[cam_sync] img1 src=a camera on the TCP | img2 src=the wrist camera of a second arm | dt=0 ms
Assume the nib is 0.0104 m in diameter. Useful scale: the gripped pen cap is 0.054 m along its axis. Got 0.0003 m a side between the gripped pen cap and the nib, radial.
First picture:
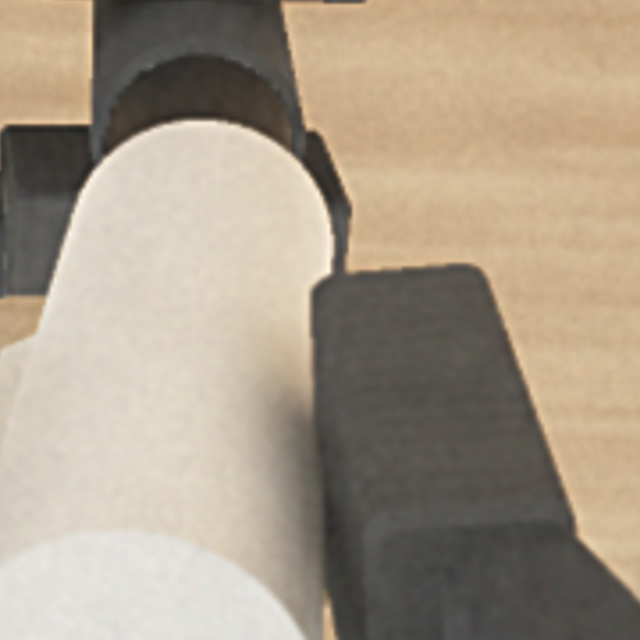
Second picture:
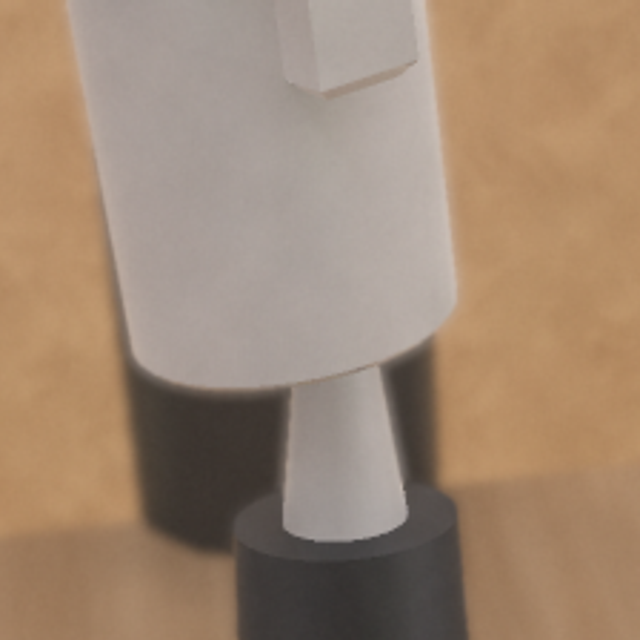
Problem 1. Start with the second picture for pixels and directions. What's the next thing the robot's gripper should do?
Swing the gripped pen cap's rear end 4 degrees right and 5 degrees farther from the camera, pivoting on its leading end. Move the gripped pen cap 1.5 mm right and 0.6 mm farther from the camera. Then push it straight on.
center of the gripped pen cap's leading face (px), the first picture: [200, 244]
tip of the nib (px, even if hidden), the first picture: [209, 267]
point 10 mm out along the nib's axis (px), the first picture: [216, 345]
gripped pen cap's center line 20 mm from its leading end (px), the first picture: [178, 376]
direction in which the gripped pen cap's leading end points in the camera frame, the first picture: [0.19, -0.33, 0.92]
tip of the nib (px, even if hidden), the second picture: [333, 338]
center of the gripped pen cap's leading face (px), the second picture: [294, 325]
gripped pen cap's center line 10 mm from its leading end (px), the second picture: [255, 71]
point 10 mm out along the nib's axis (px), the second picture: [317, 79]
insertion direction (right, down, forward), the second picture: [0.11, 0.87, 0.48]
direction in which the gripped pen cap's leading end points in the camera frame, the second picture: [0.19, 0.82, 0.54]
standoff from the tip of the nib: 0.8 mm
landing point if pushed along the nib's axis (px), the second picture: [295, 346]
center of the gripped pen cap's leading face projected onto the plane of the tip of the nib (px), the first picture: [199, 238]
